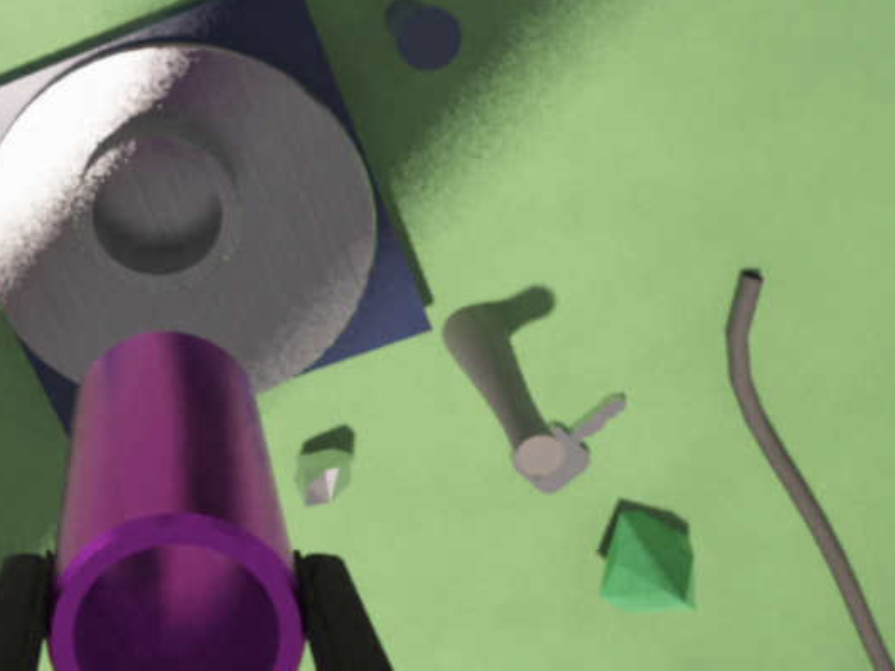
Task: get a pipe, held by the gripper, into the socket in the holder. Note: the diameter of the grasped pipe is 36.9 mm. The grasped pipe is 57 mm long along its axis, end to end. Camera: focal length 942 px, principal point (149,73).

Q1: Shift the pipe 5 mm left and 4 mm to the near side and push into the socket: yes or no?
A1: No. Tilt the pipe's back end 3 degrees left and 6 degrees to the far side, pivoting on its tip. Then make that move, and slide it straight in.
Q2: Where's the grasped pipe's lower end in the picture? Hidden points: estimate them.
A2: (165,418)
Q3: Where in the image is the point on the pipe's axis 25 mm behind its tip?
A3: (169,495)
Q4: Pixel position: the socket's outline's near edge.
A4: (160,155)
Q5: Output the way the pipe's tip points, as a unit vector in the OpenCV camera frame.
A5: [-0.01, -0.17, 0.98]
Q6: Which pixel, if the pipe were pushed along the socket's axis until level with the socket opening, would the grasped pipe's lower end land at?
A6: (173,229)
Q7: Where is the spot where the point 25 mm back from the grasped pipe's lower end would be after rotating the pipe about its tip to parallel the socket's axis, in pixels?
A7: (161,507)
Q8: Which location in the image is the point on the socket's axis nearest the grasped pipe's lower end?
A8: (141,400)
